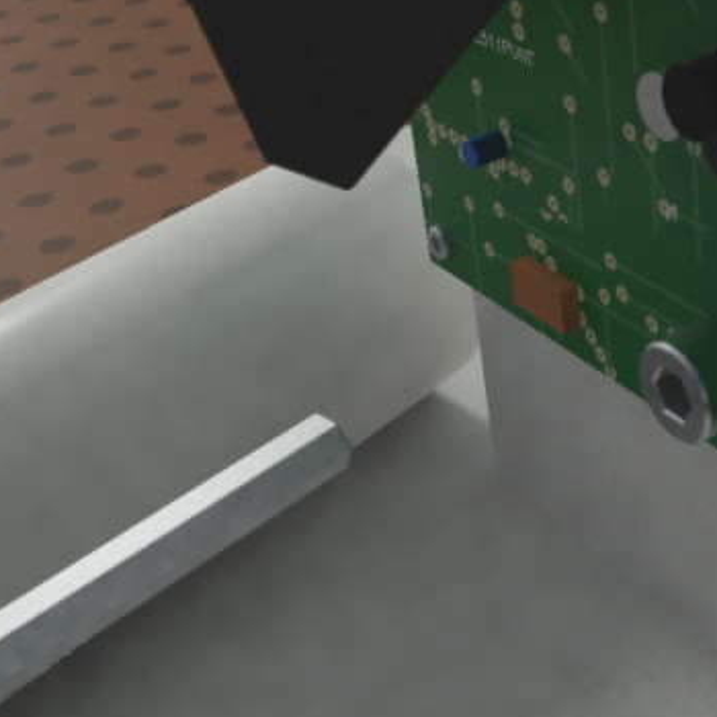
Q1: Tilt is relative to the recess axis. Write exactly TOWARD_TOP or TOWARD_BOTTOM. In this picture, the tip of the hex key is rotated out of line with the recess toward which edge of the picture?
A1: TOWARD_TOP
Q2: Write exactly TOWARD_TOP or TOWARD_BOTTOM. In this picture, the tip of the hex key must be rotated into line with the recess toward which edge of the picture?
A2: TOWARD_BOTTOM
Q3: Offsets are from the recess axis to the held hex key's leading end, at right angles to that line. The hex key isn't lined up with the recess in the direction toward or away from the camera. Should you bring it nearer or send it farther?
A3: Farther
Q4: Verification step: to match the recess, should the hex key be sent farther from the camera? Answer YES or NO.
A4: YES
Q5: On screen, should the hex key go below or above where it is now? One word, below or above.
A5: below
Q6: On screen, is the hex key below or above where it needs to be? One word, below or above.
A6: above
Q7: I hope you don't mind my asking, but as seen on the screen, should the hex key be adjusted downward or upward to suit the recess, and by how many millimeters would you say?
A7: Downward, 9.2 mm
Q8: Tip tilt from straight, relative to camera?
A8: 5° away from the camera.
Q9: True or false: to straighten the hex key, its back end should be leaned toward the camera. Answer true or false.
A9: false
